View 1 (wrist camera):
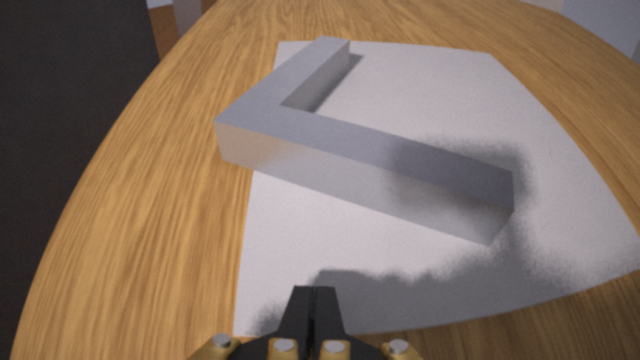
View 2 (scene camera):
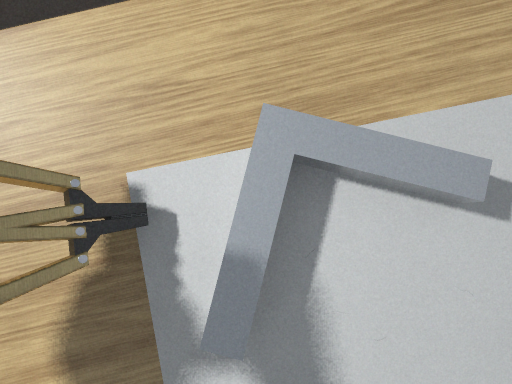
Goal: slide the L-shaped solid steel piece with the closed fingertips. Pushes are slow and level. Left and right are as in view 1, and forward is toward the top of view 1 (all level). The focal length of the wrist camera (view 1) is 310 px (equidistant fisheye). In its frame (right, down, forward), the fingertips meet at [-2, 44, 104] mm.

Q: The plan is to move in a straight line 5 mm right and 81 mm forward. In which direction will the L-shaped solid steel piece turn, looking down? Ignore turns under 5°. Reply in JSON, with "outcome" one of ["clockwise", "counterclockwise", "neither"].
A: {"outcome": "neither"}
